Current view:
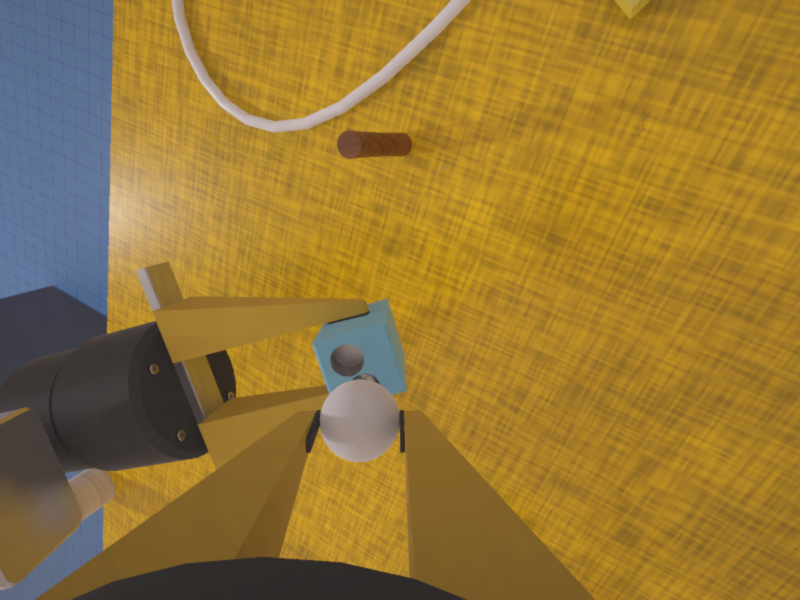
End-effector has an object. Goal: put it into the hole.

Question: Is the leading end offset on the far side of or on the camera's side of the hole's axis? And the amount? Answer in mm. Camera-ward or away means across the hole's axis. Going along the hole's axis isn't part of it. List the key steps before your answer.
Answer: Leading end at (365, 388), hole at (347, 360)
Gap along the axis ≈ 11.3 mm
Pushed straight in, it lands at (366, 377)
Its miss has a component of 12.0 px away from the camera
Scale that way ≈ 2.45 px/mm
Offset = 12.0 / 2.45 = 4.9 mm
Answer: Far side, 4.9 mm

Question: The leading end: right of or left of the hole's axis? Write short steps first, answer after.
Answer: Leading end at (365, 388), hole at (347, 360)
Gap along the axis ≈ 11.3 mm
Pushed straight in, it lands at (366, 377)
Its miss has a component of 23.1 px right
Scale that way ≈ 2.57 px/mm
Offset = 23.1 / 2.57 = 9.0 mm
Answer: Right

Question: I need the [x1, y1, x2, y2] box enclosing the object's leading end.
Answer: [349, 373, 380, 402]

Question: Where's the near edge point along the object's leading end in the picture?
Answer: (368, 373)

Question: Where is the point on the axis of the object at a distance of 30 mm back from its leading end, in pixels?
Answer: (359, 424)

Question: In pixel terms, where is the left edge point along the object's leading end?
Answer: (349, 384)

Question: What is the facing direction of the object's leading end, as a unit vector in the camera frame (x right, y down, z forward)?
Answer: [-0.01, -0.18, 0.98]

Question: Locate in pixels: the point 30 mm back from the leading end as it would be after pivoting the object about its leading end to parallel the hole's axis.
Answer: (359, 425)
